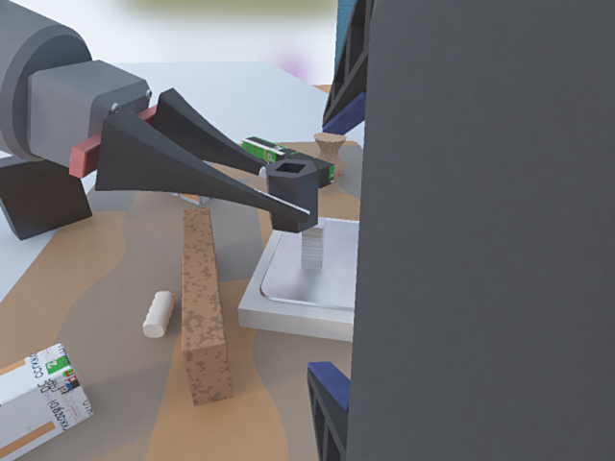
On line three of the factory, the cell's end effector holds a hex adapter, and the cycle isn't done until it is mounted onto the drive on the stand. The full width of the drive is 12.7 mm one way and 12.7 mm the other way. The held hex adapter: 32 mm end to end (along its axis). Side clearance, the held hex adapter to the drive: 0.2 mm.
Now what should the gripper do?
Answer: Tilt the hex adapter's rear end 2.7 degrees right, pivoting on its leading end. Roll it 9.8 degrees counterclockwise, as seen from its rear end. Move the hex adapter 12 mm right and 4 mm to the far side. Then slide it straight on.
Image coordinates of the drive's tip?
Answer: (314, 221)
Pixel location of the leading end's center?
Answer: (293, 221)
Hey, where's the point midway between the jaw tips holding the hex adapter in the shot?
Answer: (309, 204)
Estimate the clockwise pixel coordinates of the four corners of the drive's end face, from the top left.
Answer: (305, 215), (326, 217), (323, 228), (301, 226)
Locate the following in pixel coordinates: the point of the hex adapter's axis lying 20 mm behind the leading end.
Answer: (291, 188)
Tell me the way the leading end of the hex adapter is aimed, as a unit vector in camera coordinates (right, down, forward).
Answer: [0.02, 0.86, 0.51]
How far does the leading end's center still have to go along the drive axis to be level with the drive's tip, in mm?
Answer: 3 mm
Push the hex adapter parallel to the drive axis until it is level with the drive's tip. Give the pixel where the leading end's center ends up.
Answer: (293, 224)
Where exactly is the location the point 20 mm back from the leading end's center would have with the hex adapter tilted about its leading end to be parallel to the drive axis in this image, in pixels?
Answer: (293, 189)
